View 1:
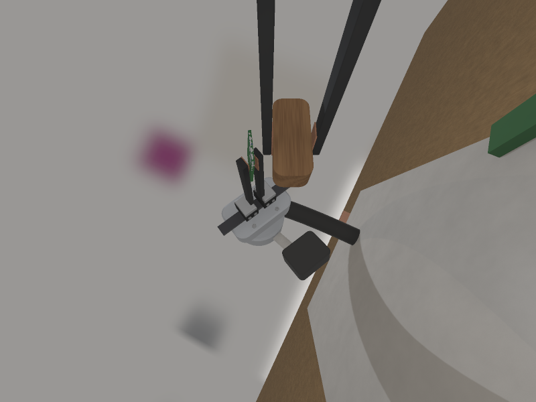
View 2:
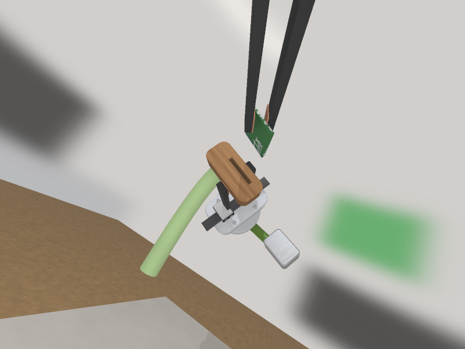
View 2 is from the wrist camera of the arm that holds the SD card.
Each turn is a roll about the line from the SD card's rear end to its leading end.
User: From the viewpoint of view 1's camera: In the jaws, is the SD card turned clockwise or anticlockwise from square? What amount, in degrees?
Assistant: 31° clockwise
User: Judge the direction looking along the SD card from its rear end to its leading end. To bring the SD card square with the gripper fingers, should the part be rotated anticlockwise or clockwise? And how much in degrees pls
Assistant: 31° clockwise
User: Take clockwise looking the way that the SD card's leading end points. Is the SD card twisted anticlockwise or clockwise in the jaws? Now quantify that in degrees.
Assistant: 31° anticlockwise
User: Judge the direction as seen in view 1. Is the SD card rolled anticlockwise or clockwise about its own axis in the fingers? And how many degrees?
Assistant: 31° clockwise
